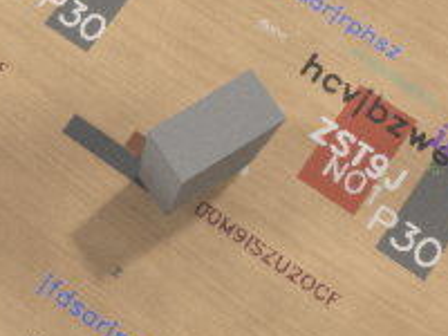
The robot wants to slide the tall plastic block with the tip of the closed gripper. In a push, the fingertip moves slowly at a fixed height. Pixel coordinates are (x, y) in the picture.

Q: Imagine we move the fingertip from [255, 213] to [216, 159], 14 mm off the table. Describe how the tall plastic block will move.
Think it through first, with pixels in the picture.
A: In the picture, it goes mostly up.
The center of mass is at [204, 149]. Projected to the push's height, it's at [197, 161].
The push's line passes right of the center of mass.
Pushing up, right of the center of mass, turns it counterclockwise.
Answer: It slides, and turns counterclockwise by about 25° (seen from above).
